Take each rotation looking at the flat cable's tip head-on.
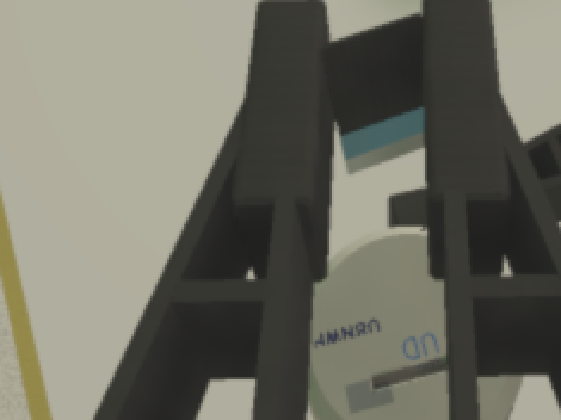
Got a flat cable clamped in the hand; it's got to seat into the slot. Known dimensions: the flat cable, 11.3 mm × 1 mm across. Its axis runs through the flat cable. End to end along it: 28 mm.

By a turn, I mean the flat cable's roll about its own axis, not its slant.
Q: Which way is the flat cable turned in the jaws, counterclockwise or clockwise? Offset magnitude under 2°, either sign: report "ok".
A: clockwise
